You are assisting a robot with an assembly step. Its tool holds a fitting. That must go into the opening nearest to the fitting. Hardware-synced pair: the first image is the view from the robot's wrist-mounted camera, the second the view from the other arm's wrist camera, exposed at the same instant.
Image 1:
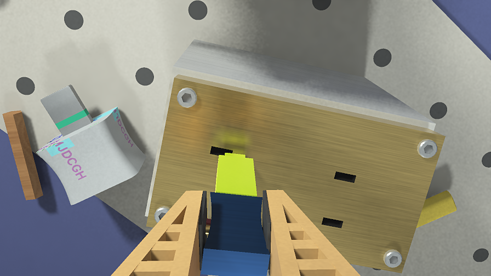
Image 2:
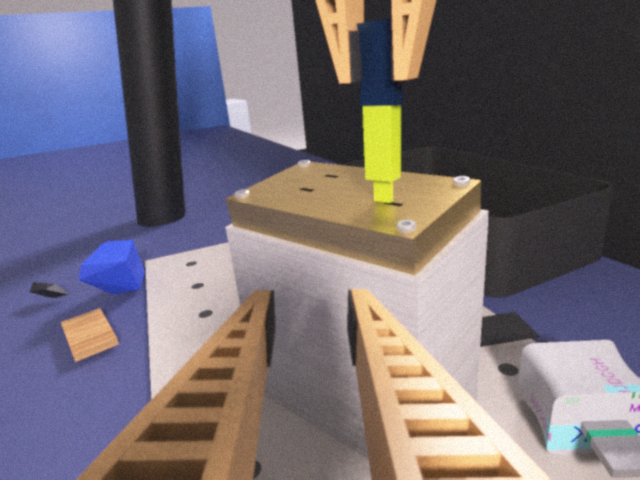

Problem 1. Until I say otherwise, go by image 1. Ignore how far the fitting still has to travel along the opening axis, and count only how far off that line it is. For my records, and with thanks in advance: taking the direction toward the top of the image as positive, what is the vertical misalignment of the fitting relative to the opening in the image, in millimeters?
-2 mm
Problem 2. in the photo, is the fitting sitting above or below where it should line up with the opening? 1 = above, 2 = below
2
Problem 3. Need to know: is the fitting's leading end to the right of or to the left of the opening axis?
Right
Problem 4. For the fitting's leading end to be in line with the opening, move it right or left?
Left
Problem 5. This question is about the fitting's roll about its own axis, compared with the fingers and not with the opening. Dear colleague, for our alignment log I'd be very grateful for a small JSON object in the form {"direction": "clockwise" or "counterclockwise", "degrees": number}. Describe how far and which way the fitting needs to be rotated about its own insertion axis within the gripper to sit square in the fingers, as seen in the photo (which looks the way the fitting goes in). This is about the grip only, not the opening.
{"direction": "counterclockwise", "degrees": 7}
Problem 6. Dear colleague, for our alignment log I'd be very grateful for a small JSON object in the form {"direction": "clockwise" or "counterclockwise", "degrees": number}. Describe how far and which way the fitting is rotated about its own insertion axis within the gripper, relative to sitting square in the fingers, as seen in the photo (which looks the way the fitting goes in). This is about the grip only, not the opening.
{"direction": "clockwise", "degrees": 7}
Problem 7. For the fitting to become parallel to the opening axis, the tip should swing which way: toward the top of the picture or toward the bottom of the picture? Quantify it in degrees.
Down, 7 deg
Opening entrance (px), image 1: (221, 152)
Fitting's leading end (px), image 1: (234, 156)
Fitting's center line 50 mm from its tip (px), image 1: (235, 233)
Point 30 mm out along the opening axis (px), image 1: (221, 178)
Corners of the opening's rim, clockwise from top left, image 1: (211, 146), (233, 150), (231, 158), (209, 153)
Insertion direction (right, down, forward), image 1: [-0.05, -0.22, 0.97]
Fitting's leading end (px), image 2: (383, 200)
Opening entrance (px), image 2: (393, 203)
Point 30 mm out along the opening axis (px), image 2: (387, 125)
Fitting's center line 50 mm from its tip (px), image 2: (380, 62)
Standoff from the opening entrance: 0 mm
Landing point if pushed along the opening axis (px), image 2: (383, 201)
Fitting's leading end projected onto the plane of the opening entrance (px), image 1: (234, 156)
